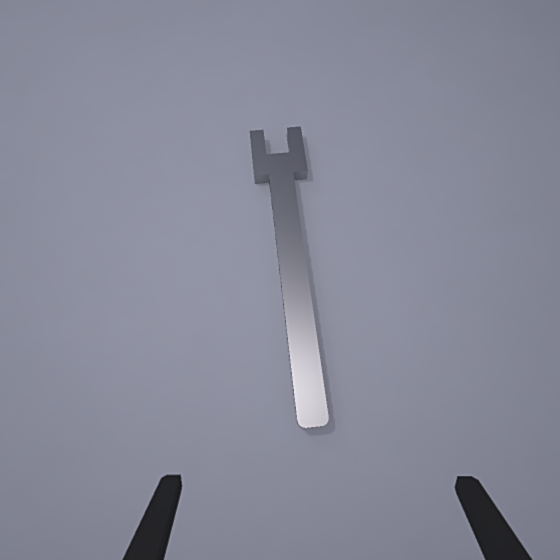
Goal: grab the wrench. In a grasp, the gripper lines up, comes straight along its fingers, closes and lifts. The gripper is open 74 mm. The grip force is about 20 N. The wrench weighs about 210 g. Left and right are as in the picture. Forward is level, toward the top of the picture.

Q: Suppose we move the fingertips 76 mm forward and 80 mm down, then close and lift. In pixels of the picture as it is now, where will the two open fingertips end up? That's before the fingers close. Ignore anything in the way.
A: [229, 304] and [370, 304]

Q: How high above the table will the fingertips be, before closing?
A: 9 mm

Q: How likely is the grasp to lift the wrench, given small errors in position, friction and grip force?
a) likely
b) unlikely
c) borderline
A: c
